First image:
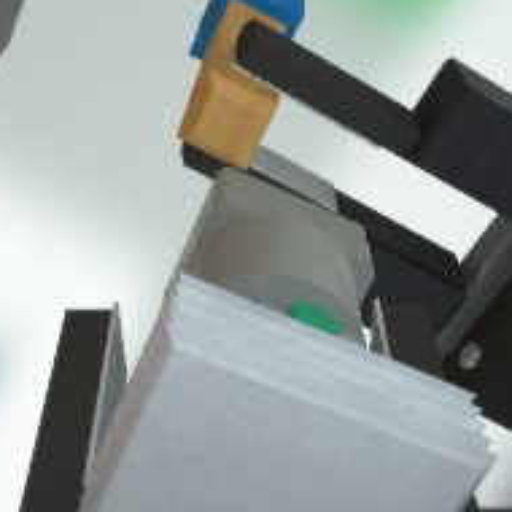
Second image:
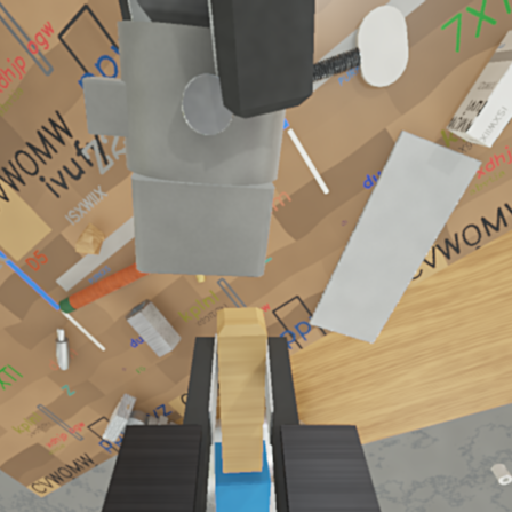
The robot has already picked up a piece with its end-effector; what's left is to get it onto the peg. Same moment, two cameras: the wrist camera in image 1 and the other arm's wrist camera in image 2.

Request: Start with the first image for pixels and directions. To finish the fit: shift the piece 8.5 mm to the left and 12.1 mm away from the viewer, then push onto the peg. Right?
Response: Not yet. That move goes the wrong way. Tilt the piece's back end 5° away from the viewer, pivoting on its leading end. Roll it 2° clockwise, as seen from its back end. Shift the piece 8.5 mm to the left and 12.1 mm toward the viewer. Then slide it straight on.
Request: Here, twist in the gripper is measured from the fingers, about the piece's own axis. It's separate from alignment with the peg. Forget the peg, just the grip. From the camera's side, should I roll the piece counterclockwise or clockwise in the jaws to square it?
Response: counterclockwise
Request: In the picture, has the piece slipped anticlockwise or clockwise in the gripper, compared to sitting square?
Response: clockwise
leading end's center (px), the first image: [262, 264]
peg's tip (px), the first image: [226, 125]
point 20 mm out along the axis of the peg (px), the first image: [216, 172]
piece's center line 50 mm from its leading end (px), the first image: [258, 451]
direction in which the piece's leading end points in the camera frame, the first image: [0.00, -0.46, 0.89]
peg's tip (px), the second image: [240, 316]
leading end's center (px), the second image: [200, 251]
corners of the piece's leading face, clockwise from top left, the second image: [147, 229], [250, 234], [265, 278], [135, 273]
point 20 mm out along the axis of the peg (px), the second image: [240, 241]
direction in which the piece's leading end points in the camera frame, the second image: [-0.09, 0.83, 0.55]
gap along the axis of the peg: 22.6 mm
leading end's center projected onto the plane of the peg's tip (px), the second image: [206, 343]
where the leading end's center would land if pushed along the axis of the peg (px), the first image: [268, 203]
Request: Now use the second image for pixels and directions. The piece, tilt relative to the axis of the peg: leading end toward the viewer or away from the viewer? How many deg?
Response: toward, 1°
